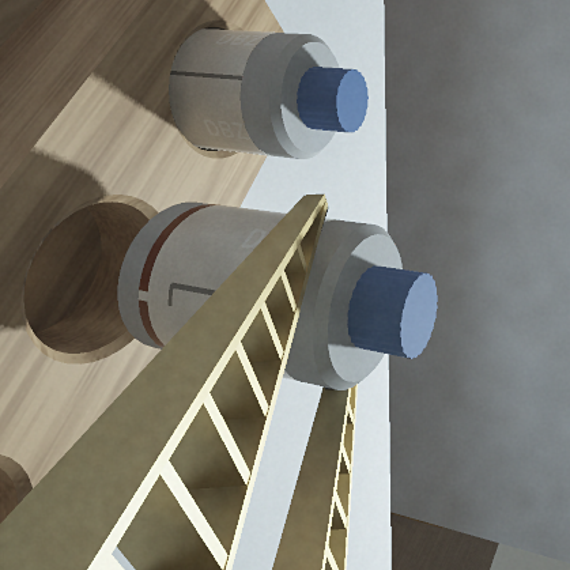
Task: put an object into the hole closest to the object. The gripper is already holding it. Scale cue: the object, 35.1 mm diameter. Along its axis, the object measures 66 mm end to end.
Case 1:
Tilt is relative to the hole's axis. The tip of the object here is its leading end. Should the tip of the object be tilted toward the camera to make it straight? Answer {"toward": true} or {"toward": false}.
{"toward": true}
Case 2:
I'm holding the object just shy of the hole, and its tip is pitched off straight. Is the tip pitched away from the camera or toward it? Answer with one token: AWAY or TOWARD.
AWAY
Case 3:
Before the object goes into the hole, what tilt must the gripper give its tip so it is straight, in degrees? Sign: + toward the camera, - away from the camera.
+3°
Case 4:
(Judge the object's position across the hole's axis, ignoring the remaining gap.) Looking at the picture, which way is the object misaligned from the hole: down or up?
Up
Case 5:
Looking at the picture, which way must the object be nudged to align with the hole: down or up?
Down
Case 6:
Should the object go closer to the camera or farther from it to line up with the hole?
Closer
